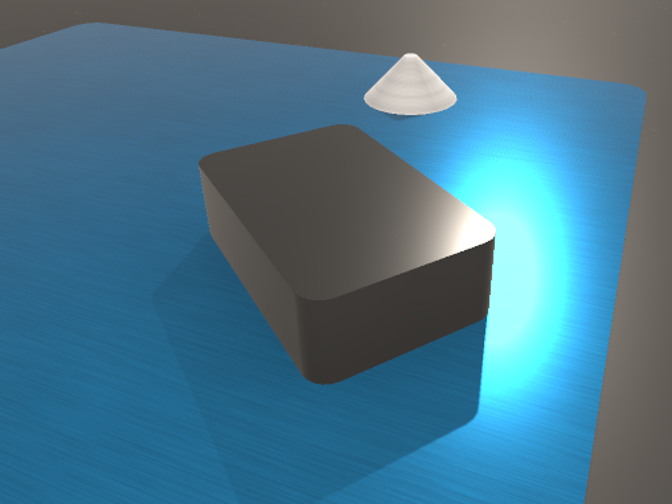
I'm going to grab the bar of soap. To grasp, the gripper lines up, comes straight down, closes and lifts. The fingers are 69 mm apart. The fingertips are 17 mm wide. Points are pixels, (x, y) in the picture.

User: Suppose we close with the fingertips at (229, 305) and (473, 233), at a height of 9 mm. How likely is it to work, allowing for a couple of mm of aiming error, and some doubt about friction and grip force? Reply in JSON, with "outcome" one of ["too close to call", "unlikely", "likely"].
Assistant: {"outcome": "likely"}
